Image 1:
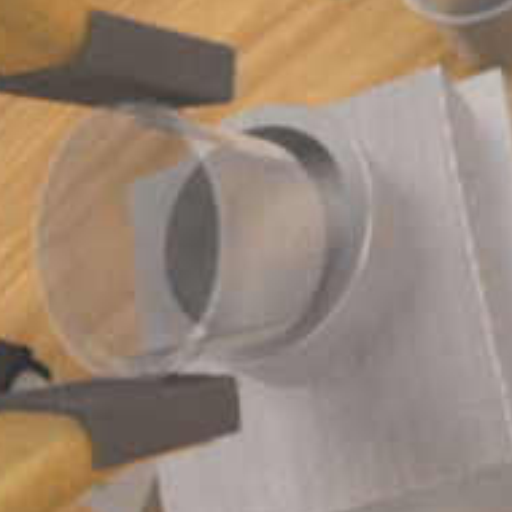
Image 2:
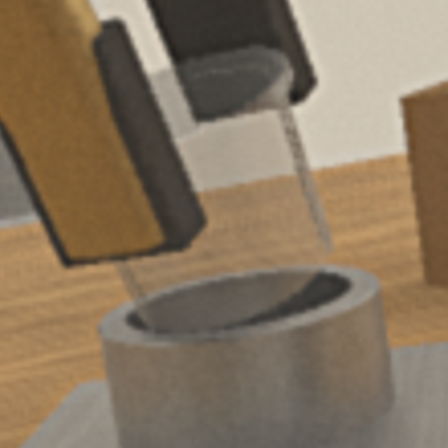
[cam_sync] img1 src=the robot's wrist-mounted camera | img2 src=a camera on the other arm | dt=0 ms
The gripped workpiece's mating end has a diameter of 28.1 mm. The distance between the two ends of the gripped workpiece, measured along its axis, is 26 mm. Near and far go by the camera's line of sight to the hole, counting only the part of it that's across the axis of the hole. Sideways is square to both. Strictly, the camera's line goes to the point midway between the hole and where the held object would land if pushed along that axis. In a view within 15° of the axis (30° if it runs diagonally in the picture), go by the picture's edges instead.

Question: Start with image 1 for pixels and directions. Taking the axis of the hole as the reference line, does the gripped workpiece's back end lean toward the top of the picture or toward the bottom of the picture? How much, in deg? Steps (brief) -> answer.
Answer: Leading end at (244,240)
20 mm back along its center line: (152,241)
If it were straight, that would be at (166,191)
The difference has a component of 48.8 px toward the bottom of the picture
At about 8.15 px/mm, that's 48.8 / 8.15 = 6.0 mm
Its back end leans asin(6.0 / 20) = 17° that way, so its leading end points toward the top of the picture
=> 17 degrees down
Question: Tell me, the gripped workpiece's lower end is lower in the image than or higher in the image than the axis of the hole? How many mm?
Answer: 1.9 mm lower
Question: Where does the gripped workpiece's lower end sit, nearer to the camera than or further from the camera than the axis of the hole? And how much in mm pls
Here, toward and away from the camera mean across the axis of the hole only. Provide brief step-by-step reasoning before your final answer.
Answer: Image 1: leading end at (244,240), hole at (251,229)
Image 2: leading end at (235,274), hole at (238,300)
Let g be the gap along the axis, d the offset away from image 1's camera, and s the offset downward in image 1
s ≈ 1.9 mm
In image 1 it looks 0.1 mm out along the axis: 0.59 g + 0.81 d - 0.01 s = 0.1
In image 2 it looks 3.5 mm out along the axis: 0.98 g + 0.18 d - 0.12 s = 3.5
Solving: g = 4.4 mm, d = -3.0 mm
=> 3.0 mm nearer
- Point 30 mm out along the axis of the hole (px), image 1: (134,151)
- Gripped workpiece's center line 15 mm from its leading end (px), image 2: (195,178)
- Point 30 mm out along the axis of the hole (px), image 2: (204,86)
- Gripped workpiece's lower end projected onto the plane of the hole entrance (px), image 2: (240,305)
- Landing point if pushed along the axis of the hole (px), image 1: (259,250)
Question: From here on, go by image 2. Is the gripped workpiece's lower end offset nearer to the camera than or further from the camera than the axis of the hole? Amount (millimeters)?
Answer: 3.6 mm nearer
